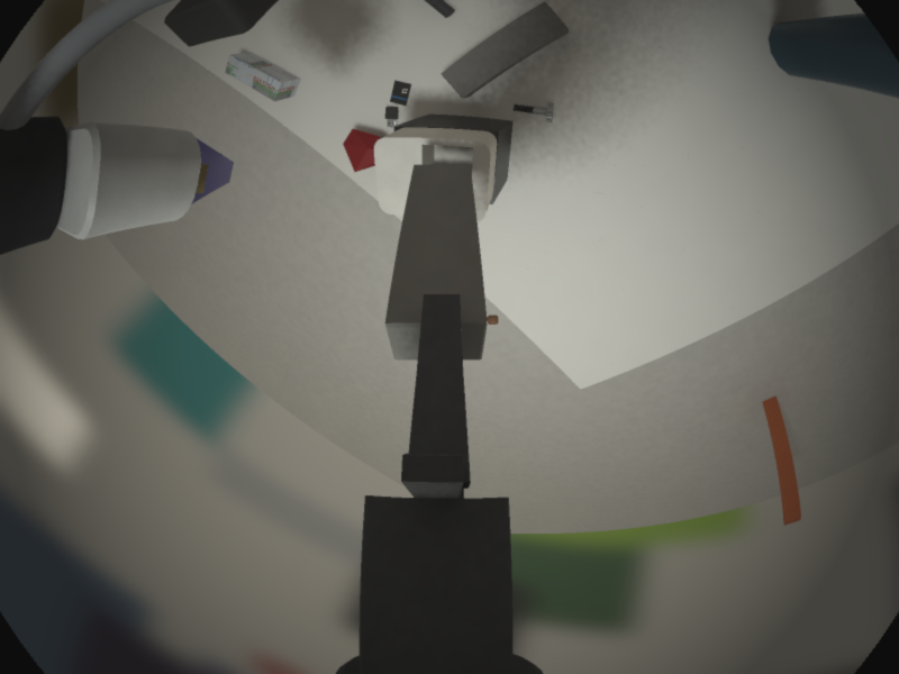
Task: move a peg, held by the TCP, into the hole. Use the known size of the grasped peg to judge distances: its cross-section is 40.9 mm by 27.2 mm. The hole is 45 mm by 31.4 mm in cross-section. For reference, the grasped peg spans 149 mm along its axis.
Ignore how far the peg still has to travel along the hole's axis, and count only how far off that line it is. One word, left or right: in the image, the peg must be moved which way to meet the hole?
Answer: left

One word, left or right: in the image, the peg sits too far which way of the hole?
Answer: right

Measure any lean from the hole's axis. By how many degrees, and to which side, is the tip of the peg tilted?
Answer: 13° to the left

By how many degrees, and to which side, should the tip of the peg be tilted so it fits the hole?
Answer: 13° to the right

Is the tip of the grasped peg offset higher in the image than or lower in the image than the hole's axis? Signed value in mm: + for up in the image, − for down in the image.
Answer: -0.9

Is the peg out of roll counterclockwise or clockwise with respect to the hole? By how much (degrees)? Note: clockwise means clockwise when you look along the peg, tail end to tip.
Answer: 0 degrees

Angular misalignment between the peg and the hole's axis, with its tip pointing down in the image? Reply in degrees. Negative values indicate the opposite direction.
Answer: -8

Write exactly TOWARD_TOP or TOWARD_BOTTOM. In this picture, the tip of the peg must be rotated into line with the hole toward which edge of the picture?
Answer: TOWARD_BOTTOM
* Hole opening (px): (446, 162)
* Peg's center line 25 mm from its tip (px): (441, 195)
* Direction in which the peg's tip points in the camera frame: [0.00, -0.82, 0.58]
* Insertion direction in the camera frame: [0.23, -0.70, 0.67]
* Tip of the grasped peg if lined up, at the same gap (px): (432, 177)
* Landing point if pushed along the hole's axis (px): (455, 164)
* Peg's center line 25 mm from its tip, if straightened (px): (433, 190)
